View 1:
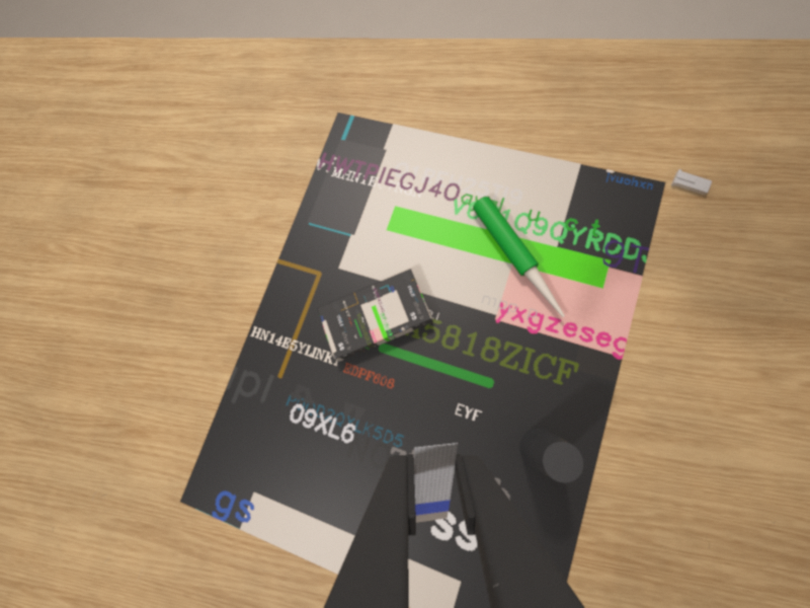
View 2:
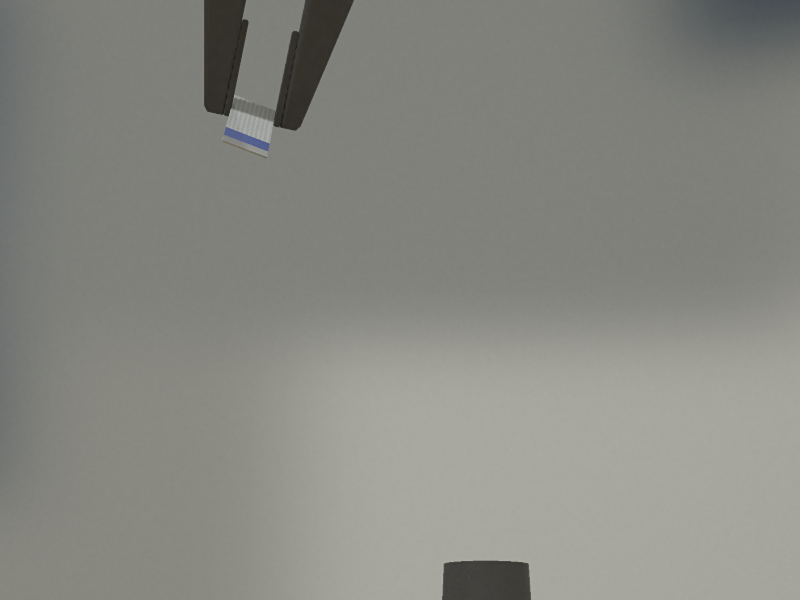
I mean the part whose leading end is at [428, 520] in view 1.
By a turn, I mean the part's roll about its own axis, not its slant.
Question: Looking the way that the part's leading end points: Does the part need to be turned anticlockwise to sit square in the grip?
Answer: no
